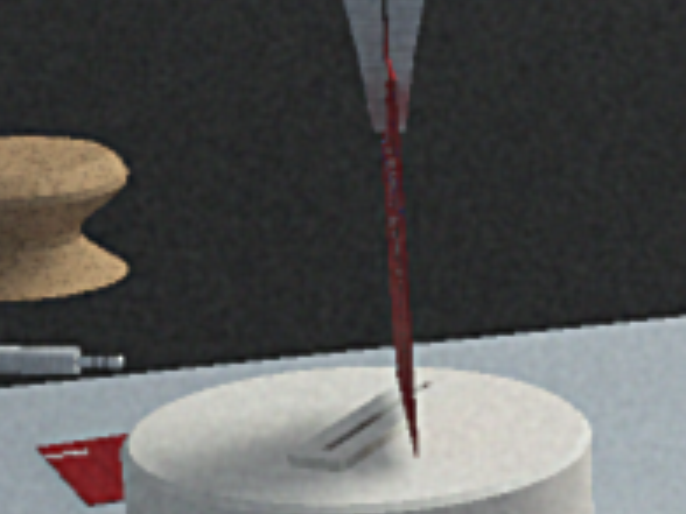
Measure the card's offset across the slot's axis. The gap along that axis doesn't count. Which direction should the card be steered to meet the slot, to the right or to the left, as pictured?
It should be steered to the left.

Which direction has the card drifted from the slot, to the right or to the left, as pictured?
It has drifted to the right.

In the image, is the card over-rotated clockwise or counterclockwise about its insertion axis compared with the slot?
counterclockwise

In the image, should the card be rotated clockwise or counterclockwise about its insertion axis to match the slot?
clockwise

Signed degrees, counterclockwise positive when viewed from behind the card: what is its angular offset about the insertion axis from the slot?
+29

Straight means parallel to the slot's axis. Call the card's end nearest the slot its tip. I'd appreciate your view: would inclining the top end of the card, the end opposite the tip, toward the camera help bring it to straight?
No
